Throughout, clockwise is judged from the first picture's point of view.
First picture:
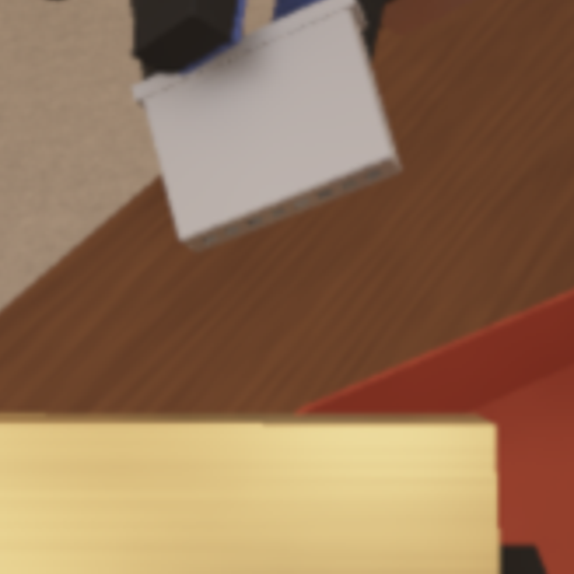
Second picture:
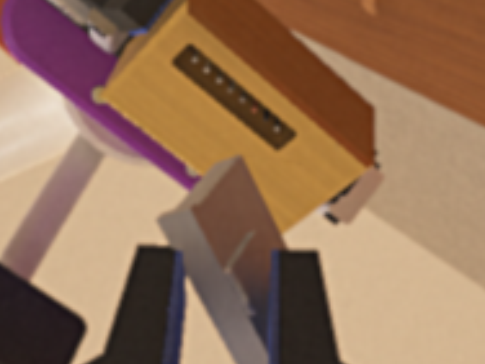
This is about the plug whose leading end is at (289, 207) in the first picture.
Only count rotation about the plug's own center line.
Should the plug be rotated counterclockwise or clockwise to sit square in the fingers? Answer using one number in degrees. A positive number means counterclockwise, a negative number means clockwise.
28.9
